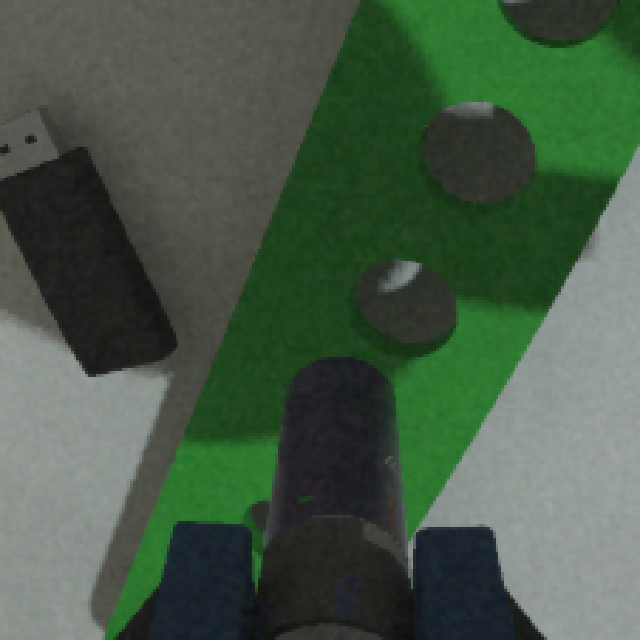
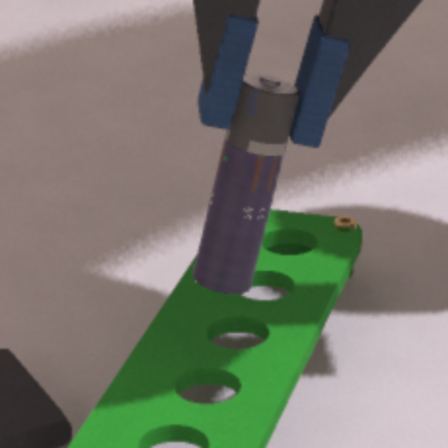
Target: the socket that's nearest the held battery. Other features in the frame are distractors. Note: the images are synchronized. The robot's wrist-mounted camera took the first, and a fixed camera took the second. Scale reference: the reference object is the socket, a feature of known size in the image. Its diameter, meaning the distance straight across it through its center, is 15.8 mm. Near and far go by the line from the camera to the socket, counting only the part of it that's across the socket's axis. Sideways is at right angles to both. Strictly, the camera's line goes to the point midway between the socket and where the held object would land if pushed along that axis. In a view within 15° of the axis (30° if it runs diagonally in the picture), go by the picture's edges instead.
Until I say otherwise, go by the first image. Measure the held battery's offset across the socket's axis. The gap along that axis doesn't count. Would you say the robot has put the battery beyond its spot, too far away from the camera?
Yes
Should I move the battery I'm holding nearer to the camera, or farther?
I should move it nearer.
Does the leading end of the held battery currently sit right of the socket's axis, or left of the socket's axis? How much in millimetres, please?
2.2 mm left
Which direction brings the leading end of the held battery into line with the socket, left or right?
Right
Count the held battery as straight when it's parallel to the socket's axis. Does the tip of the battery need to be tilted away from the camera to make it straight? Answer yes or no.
no
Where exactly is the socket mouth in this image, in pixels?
[402, 310]
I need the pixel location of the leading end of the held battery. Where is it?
[340, 403]
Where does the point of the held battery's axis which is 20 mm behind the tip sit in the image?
[337, 489]
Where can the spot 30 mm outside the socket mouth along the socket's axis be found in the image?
[348, 429]
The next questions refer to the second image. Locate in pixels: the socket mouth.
[237, 332]
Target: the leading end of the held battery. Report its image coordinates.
[221, 282]
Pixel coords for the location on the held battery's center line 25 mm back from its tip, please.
[244, 185]
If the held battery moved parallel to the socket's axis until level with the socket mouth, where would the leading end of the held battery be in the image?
[222, 344]
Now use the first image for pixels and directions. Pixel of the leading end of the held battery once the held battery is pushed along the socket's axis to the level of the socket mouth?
[372, 339]
